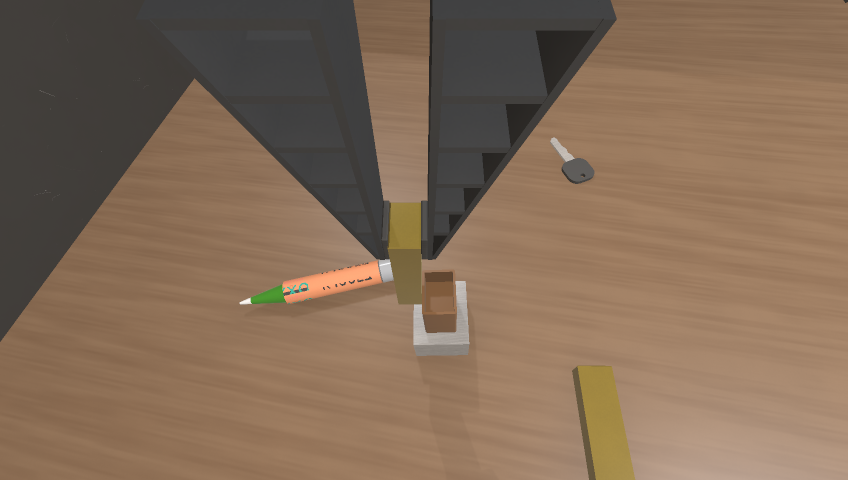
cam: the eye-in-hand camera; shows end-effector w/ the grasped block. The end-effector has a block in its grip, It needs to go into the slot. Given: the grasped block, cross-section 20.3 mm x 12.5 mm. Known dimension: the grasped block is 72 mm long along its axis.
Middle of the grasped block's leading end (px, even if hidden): (410, 286)
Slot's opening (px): (438, 291)
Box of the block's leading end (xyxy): [399, 270, 420, 303]
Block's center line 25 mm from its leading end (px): (408, 269)
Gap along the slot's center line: 7.4 mm
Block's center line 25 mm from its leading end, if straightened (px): (405, 266)
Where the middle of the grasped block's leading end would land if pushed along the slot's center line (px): (411, 292)
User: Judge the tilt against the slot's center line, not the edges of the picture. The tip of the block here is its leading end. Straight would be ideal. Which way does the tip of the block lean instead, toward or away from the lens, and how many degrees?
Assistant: Away from the lens, 5°
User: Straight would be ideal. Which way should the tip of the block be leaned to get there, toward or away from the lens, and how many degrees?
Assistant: Toward the lens, 5°
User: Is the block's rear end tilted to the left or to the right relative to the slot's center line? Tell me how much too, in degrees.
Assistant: 3° right
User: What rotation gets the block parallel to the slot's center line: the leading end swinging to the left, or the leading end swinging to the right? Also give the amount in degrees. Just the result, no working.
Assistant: 3° right
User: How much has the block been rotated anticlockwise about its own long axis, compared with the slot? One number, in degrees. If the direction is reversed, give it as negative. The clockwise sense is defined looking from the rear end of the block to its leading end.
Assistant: 0
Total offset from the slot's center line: 15.3 mm
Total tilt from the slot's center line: 6°
